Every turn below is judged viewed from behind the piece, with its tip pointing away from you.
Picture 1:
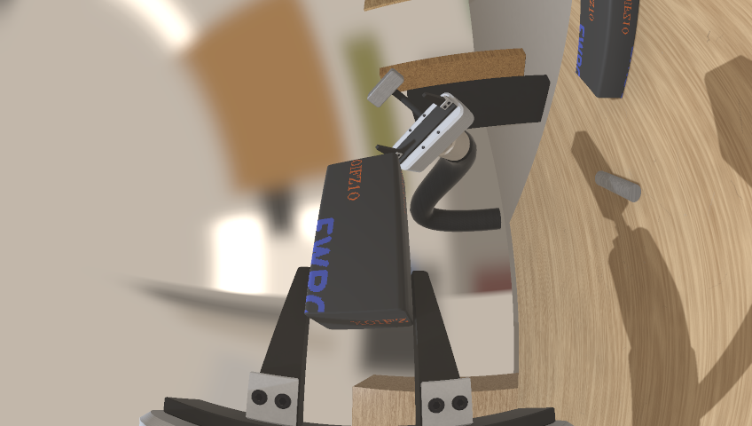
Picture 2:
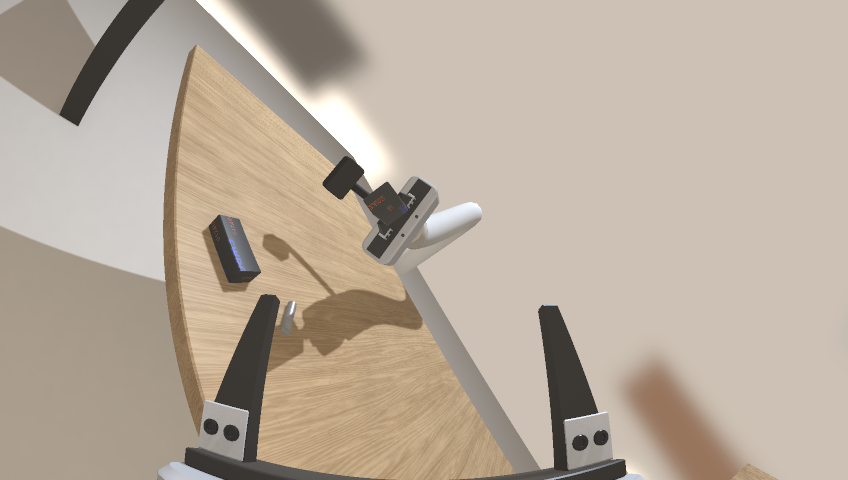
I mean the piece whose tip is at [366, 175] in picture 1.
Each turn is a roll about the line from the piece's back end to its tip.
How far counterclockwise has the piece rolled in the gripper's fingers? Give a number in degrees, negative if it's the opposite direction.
+17

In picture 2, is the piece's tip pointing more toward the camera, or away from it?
Toward
